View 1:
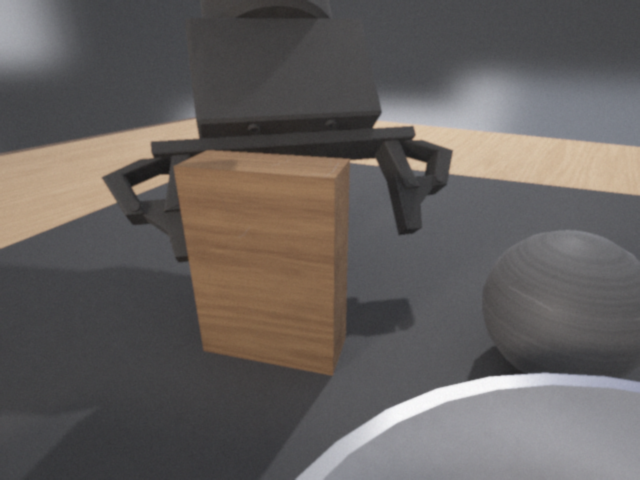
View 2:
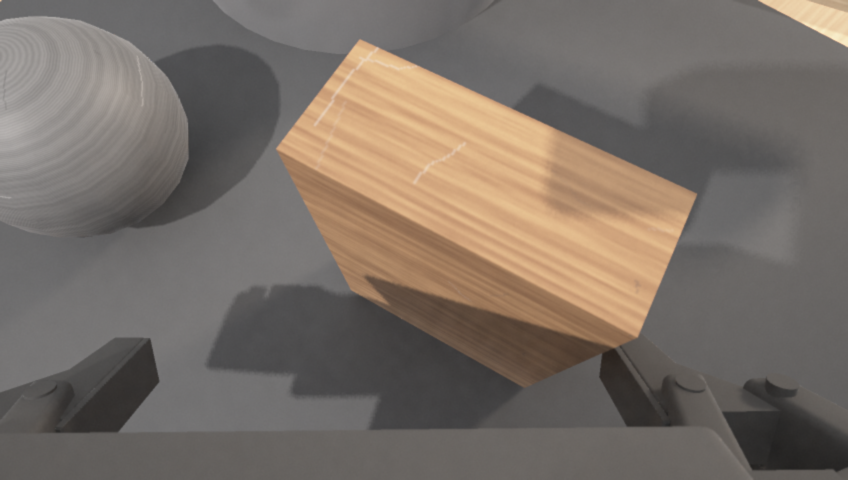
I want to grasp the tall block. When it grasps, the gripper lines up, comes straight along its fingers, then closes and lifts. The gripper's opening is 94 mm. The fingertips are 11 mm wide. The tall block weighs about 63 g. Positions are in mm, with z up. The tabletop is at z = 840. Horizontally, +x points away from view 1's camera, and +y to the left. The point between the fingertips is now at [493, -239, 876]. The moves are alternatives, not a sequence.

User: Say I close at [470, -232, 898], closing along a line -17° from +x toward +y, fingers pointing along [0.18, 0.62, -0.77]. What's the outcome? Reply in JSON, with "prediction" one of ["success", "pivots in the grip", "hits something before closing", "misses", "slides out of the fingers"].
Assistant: {"prediction": "success"}

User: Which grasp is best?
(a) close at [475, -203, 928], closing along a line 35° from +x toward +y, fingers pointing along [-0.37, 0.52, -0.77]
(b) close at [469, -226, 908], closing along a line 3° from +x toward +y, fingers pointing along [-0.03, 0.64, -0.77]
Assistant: (b)

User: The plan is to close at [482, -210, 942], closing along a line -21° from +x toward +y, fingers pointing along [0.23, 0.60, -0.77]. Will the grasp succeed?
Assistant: No.

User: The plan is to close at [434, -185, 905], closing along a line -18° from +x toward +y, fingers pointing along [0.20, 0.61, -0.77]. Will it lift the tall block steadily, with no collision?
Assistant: No.

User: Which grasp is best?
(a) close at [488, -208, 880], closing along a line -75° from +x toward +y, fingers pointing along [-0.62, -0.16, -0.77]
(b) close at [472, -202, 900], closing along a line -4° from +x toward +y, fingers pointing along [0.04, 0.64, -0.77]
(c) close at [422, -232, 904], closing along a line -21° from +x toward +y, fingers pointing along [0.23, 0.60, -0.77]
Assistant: (b)
